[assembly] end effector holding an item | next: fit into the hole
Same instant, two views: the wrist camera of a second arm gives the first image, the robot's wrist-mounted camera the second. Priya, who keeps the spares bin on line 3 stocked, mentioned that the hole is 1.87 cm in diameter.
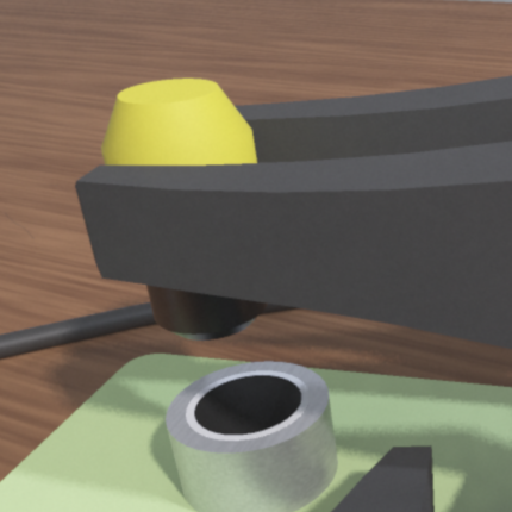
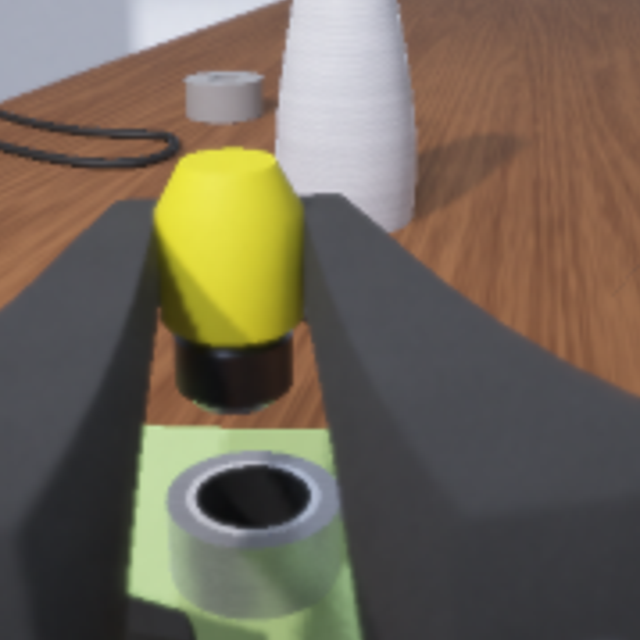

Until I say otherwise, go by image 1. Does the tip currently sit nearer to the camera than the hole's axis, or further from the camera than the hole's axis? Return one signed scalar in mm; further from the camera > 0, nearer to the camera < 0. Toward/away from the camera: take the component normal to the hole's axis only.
-1.4
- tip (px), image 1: (214,320)
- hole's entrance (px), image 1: (248,403)
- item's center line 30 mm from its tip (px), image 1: (179,143)
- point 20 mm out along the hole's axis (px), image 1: (229,303)
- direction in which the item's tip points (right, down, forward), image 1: [0.03, 0.87, 0.49]
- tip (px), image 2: (234,395)
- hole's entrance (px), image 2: (253,496)
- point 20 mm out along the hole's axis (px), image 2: (250,389)
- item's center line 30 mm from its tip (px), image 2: (229,212)
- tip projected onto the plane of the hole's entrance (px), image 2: (237,489)
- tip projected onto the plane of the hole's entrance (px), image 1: (233,411)

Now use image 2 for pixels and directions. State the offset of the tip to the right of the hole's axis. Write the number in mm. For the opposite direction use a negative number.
-2.5

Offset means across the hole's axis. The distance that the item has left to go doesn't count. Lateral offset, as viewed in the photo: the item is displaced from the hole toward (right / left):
Left
